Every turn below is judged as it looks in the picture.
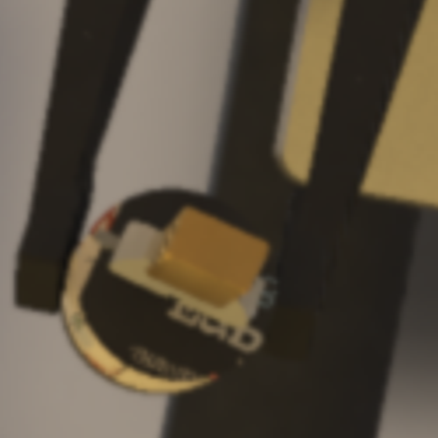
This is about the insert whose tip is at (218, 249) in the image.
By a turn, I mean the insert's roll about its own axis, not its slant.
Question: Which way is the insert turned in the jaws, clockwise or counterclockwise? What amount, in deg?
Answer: Clockwise, 13°
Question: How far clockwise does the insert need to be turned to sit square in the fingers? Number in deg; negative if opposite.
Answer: -13
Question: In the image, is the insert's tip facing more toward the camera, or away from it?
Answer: Toward
